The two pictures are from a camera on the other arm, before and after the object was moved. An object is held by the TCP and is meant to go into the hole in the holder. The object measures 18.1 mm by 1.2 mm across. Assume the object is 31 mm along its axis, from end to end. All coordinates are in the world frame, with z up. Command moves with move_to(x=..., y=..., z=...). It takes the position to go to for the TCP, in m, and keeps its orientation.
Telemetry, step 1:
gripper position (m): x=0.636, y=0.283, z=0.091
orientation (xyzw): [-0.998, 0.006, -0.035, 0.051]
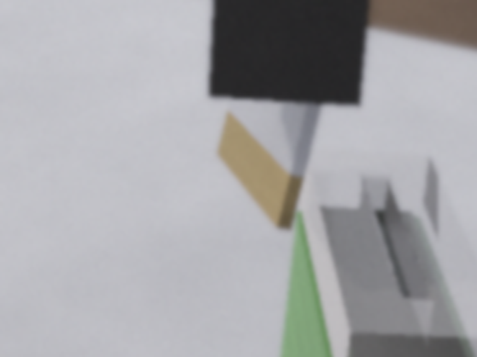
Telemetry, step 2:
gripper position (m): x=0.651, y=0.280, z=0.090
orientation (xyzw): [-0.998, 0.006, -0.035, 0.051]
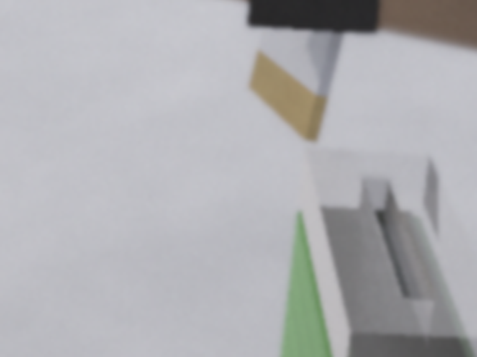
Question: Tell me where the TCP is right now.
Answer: x=0.651, y=0.280, z=0.090
